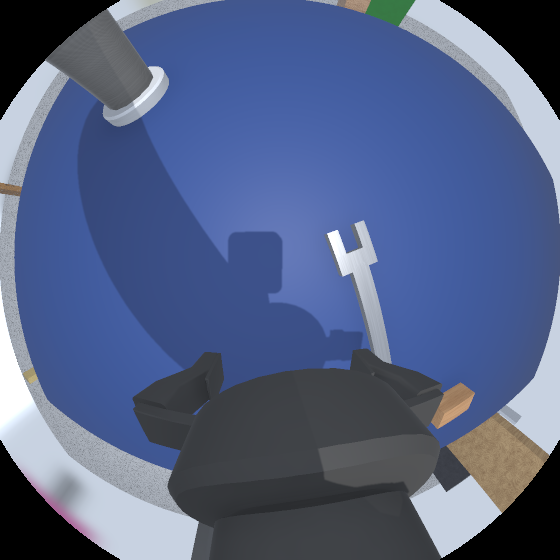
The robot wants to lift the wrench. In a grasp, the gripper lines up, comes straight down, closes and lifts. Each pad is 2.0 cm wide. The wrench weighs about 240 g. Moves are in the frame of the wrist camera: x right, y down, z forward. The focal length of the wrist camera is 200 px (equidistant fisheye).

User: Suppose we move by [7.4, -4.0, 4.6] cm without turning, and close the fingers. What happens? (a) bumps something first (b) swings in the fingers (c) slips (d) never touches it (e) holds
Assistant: e
